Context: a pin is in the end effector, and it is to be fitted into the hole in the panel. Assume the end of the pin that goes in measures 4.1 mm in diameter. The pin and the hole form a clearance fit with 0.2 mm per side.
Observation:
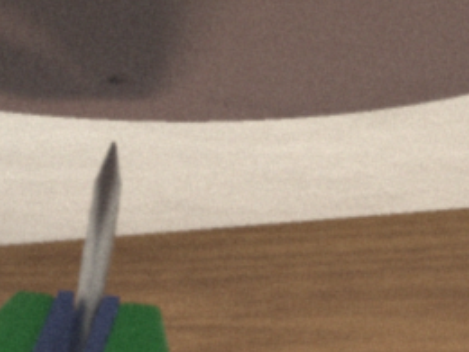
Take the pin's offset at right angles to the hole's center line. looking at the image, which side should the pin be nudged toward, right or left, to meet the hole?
right
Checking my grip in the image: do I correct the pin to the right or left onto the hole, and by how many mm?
Right, 0.7 mm
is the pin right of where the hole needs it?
no
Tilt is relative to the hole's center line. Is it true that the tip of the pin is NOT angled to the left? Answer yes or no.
yes
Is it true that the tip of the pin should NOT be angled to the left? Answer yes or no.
no
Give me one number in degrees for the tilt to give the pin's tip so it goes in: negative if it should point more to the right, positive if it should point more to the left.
+6°
